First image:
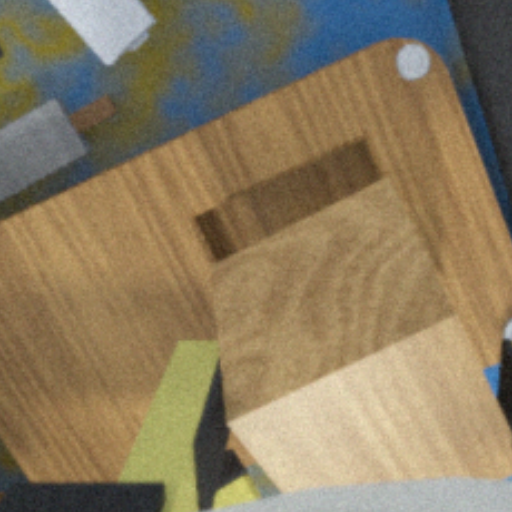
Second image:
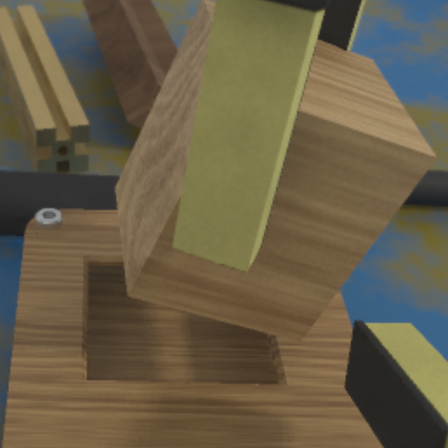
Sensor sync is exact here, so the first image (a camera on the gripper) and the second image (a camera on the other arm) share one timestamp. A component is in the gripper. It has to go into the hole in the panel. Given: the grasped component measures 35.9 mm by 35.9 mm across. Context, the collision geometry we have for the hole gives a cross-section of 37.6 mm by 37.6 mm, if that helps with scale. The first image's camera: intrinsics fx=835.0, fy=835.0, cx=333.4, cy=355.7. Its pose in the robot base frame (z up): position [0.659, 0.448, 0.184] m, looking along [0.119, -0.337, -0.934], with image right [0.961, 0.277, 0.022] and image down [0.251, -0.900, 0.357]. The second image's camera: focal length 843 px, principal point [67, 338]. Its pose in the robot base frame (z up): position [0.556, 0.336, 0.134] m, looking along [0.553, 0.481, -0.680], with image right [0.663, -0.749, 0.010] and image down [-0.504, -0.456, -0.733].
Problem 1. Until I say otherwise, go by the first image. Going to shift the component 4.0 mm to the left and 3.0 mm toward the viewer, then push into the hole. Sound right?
No. Swing the component's back end 7.6 deg to the left and 17.6 deg toward the viewer, pivoting on its leading end. Twist it 2.7 deg clockwise, as seen from its back end. Then make that move, and slide it straight in.

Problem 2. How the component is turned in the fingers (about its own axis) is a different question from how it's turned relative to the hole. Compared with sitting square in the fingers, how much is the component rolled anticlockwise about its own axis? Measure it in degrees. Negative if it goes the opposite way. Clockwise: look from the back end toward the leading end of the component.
25.0
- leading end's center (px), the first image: [339, 293]
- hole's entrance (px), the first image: [317, 263]
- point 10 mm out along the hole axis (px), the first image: [317, 276]
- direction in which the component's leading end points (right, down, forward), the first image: [-0.17, -0.61, 0.77]
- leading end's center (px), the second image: [203, 260]
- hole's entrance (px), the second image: [177, 314]
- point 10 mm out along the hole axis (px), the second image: [181, 277]
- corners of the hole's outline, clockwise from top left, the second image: [88, 257], [254, 261], [281, 381], [86, 376]
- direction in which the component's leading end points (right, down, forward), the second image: [-0.34, 0.70, 0.63]
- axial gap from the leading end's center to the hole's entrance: 12.2 mm
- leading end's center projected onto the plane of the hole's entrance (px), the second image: [196, 306]
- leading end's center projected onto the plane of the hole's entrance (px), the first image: [337, 276]

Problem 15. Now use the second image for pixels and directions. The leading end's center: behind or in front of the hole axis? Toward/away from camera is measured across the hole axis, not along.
behind

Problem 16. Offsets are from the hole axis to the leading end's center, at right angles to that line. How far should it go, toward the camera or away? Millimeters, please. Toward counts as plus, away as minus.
+3.4 mm
